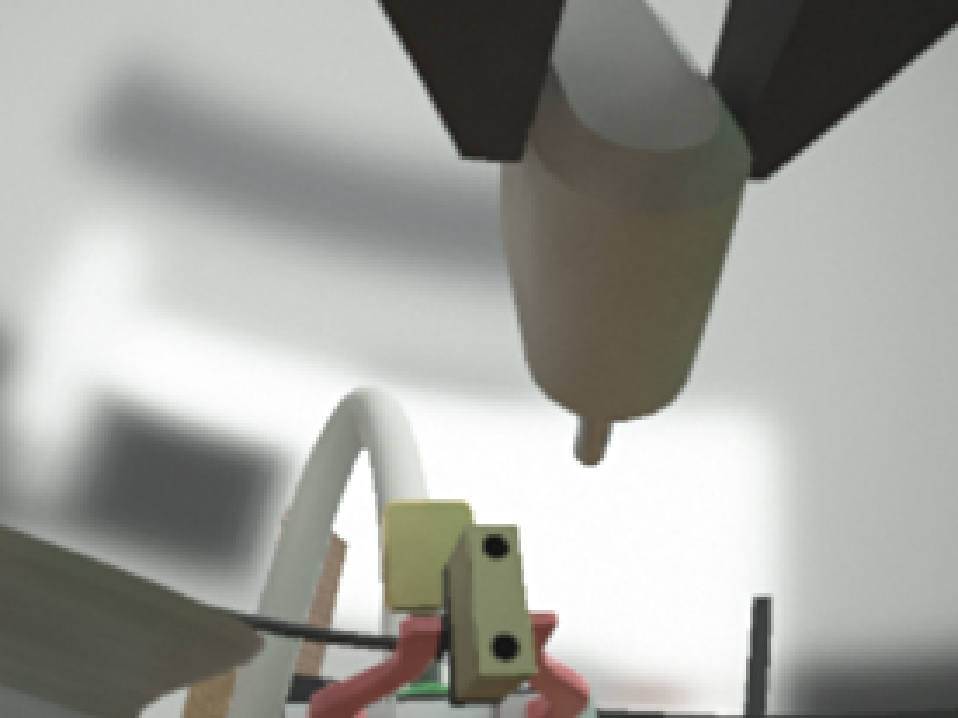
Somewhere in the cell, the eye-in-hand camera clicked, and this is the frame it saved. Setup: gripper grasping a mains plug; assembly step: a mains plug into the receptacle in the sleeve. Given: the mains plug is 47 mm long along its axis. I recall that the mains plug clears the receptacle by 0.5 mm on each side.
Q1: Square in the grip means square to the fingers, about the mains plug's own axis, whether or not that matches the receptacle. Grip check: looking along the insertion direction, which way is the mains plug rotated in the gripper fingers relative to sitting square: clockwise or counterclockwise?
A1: Clockwise
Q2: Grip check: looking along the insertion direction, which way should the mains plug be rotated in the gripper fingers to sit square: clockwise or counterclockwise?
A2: Counterclockwise
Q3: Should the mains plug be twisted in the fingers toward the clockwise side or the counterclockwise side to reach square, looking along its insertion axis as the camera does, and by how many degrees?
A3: the counterclockwise side, 2 degrees
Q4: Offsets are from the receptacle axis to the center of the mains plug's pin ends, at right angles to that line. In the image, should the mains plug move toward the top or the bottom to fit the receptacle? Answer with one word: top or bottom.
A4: bottom
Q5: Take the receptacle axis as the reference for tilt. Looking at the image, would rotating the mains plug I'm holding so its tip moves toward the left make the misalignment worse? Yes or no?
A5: No
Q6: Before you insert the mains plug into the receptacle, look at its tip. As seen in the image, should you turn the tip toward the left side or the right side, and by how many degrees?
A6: The left side, 13 degrees
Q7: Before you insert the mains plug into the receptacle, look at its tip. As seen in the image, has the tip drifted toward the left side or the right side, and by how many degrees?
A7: The right side, 13 degrees
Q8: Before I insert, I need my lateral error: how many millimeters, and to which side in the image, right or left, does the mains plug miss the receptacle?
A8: 2.9 mm, left
